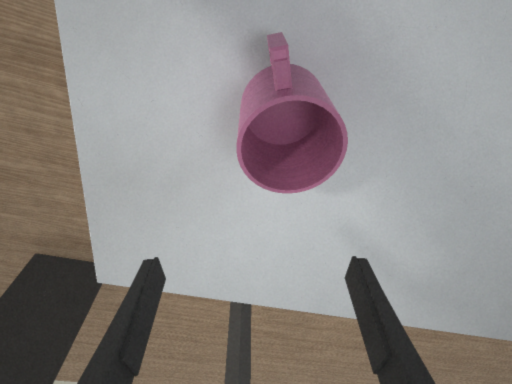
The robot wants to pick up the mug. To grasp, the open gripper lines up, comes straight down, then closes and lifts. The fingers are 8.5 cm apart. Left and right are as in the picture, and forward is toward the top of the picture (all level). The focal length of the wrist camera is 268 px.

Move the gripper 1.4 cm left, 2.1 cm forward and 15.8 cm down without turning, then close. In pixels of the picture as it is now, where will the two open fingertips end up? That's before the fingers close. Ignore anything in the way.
(189, 99) and (286, 99)

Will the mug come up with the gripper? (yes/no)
yes
